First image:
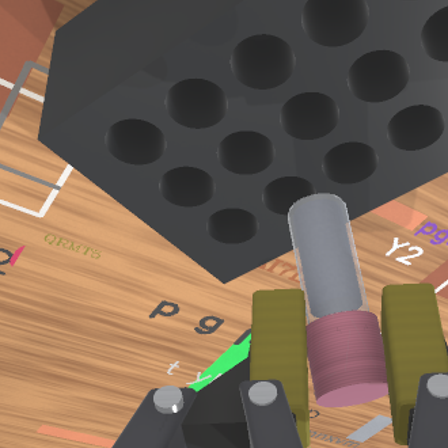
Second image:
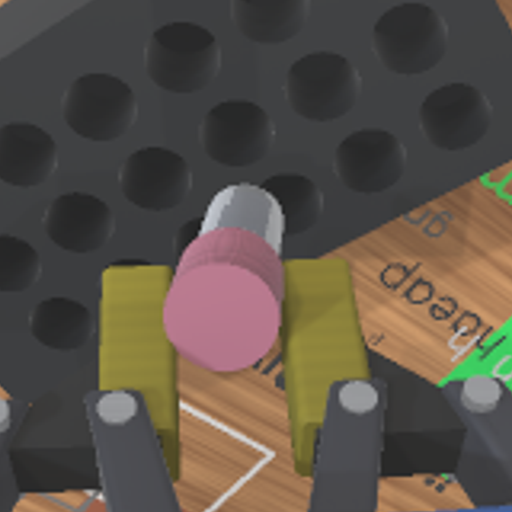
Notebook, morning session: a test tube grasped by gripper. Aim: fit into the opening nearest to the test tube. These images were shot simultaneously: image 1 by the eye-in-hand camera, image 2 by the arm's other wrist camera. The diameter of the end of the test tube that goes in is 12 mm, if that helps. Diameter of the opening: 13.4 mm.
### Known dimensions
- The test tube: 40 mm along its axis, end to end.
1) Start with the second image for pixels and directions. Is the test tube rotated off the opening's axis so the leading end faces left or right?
Right
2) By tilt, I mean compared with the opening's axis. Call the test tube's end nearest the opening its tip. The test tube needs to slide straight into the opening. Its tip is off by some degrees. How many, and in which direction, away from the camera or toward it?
15 degrees, away from the camera.
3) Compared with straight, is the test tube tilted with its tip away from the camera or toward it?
It's tilted with its tip away from the camera.
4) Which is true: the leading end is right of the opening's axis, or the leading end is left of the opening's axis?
Right
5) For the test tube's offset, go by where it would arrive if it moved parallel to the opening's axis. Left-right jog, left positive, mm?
1.1 mm
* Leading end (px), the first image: (316, 207)
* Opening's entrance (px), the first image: (309, 116)
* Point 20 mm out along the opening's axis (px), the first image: (317, 180)
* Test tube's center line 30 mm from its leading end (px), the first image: (344, 346)
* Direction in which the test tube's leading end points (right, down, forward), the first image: [-0.18, -0.92, 0.35]
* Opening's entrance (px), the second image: (236, 133)
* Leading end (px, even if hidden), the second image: (245, 219)
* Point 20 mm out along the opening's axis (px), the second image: (238, 191)
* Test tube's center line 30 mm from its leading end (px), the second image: (228, 289)
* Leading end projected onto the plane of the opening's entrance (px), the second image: (242, 135)
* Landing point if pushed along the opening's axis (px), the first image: (304, 115)
